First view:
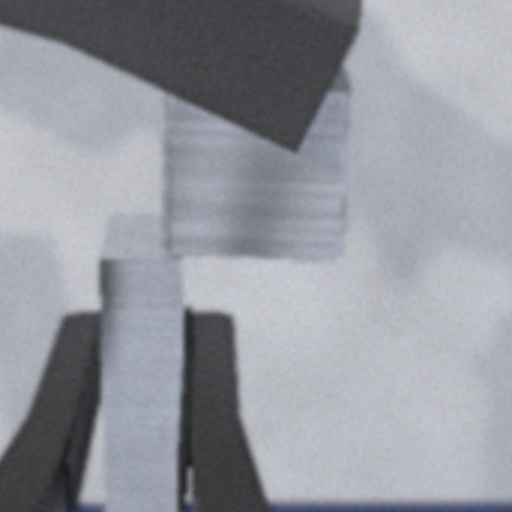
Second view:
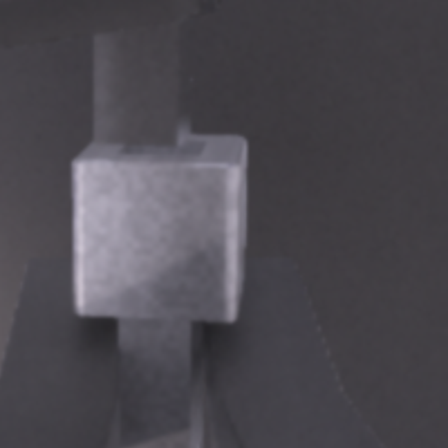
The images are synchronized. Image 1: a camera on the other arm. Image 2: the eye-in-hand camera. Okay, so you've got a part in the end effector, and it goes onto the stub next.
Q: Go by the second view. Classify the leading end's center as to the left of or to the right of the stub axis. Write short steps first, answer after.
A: Leading end at (163, 147), stub at (143, 138)
Gap along the axis ≈ 2.5 mm
Pushed straight on, it lands at (163, 122)
Its miss has a component of 20.0 px right
Scale that way ≈ 10.39 px/mm
Offset = 20.0 / 10.39 = 1.9 mm
Answer: Right
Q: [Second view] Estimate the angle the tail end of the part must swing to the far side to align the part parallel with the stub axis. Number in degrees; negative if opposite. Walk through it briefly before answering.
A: Leading end at (163, 147)
30 mm back along its center line: (163, 427)
If it were straight, that would be at (160, 429)
The difference has a component of 1.7 px to the far side
At about 3.86 px/mm, that's 1.7 / 3.86 = 0.4 mm
Its tail end leans asin(0.4 / 30) = 1° that way, so its leading end points to the near side
Answer: -1
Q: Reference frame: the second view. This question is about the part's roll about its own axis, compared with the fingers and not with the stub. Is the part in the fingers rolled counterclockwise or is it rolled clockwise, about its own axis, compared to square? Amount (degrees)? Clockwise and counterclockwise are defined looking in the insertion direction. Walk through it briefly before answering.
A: Across its leading end, its midline runs from (86, 145) to (242, 149)
Square in the fingers, that would run from (84, 147) to (242, 146)
So it's rolled about 10° counterclockwise
Answer: 10 degrees counterclockwise
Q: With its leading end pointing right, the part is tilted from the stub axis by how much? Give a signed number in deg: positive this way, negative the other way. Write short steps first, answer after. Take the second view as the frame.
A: Leading end at (163, 147)
30 mm back along its center line: (163, 427)
If it were straight, that would be at (160, 429)
The difference has a component of 2.5 px right
At about 9.52 px/mm, that's 2.5 / 9.52 = 0.3 mm
Its tail end leans asin(0.3 / 30) = 1° that way, so its leading end points left
Answer: -1
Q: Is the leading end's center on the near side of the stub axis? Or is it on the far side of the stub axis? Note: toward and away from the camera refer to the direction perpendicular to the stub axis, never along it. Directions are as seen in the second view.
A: Far side
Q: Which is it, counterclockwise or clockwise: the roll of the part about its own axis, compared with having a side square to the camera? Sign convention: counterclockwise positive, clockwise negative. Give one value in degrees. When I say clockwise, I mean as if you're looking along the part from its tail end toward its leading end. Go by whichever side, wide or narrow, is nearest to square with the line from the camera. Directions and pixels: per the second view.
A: 7
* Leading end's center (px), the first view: (251, 210)
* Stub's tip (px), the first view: (143, 236)
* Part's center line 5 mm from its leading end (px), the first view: (252, 161)
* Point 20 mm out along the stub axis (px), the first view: (140, 33)
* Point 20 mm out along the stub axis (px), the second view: (141, 347)
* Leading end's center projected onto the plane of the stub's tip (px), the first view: (251, 235)
